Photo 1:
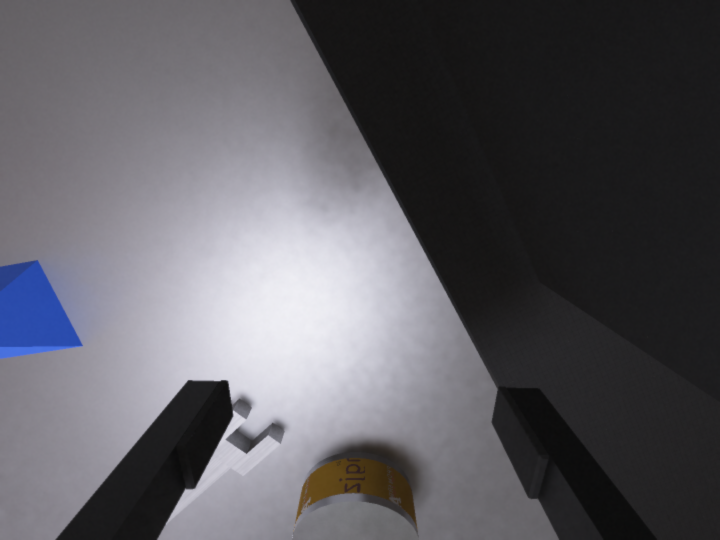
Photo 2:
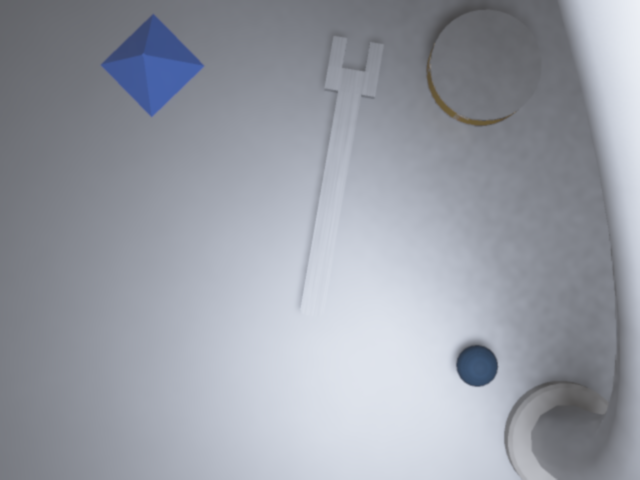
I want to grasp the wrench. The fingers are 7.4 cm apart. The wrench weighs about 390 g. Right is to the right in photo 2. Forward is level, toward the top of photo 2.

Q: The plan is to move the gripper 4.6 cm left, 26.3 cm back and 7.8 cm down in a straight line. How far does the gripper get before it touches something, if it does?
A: All the way
